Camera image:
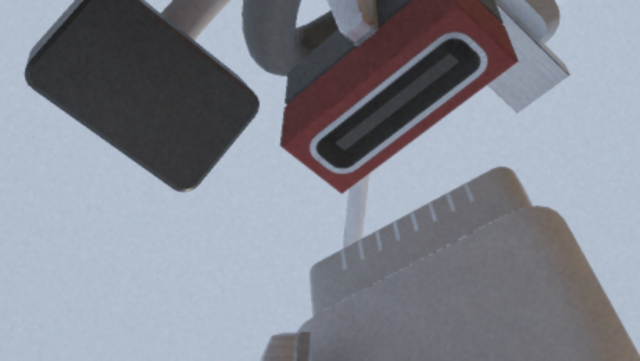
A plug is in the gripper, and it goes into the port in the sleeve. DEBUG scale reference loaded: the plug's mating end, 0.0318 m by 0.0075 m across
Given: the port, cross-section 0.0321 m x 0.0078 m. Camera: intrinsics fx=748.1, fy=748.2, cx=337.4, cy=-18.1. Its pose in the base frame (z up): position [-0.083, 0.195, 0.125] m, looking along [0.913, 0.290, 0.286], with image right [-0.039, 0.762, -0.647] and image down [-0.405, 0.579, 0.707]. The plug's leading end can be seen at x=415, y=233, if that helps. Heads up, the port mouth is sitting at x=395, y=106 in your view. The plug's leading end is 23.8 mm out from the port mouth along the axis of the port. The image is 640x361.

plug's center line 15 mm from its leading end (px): x=439, y=320
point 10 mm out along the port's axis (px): x=400, y=146
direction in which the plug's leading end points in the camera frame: [-0.09, -0.38, 0.92]
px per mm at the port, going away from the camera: 5.0
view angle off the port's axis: 36.3°
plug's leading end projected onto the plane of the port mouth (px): x=402, y=125
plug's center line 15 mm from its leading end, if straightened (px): x=427, y=327
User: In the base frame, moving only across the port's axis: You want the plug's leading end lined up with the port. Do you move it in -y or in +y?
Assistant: -y
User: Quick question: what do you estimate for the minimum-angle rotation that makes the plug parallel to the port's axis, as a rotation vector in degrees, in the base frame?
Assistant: [0, 7, 1]
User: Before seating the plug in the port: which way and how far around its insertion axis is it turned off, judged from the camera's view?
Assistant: clockwise 14.0°
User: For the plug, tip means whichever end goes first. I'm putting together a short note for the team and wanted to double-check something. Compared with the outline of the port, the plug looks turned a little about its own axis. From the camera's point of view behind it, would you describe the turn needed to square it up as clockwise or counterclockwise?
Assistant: Counterclockwise
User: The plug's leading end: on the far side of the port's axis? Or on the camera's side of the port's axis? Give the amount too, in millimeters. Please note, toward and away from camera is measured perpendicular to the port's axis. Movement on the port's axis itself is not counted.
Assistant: far side, 3.9 mm
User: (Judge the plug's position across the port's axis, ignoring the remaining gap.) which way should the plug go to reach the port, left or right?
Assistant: left
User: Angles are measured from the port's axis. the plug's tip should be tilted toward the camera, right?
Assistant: yes
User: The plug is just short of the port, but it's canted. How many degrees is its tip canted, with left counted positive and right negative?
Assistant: +5.9°
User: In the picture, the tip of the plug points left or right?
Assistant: left
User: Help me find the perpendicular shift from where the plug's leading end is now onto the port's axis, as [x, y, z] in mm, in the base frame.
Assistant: [-0.1, -3.4, -2.1]
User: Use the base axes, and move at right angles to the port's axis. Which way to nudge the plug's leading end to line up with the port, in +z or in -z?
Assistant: -z
